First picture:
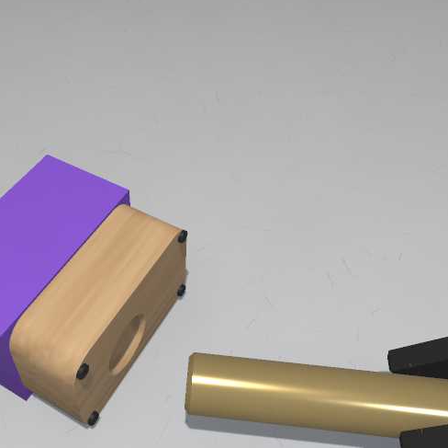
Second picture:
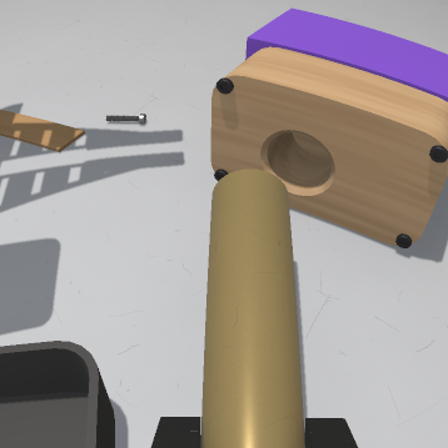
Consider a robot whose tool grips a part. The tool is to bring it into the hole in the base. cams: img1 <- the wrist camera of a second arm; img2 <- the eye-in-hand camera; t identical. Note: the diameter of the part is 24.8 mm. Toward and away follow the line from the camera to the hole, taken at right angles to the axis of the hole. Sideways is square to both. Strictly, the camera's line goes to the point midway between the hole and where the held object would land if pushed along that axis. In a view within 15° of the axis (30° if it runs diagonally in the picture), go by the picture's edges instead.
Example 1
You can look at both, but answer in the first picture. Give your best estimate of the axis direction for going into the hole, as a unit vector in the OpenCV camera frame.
[-0.86, -0.37, 0.36]
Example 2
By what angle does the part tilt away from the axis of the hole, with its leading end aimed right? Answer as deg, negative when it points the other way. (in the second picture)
-23
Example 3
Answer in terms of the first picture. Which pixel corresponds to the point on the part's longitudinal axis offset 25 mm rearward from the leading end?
(247, 389)
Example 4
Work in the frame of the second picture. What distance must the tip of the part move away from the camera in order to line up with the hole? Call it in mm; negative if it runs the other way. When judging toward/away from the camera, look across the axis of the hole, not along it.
3.6
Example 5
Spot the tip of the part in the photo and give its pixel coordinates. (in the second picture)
(250, 194)
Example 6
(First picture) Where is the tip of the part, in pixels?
(186, 382)
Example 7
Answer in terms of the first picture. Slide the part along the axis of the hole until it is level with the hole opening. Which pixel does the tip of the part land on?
(120, 346)
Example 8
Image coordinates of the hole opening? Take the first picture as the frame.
(127, 344)
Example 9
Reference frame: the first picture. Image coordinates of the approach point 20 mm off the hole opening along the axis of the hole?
(166, 365)
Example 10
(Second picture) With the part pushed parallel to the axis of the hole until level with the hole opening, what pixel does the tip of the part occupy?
(286, 147)
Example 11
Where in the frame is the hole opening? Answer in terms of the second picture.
(297, 164)
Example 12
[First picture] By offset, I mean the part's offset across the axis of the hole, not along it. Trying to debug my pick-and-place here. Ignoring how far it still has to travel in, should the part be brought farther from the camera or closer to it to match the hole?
Farther
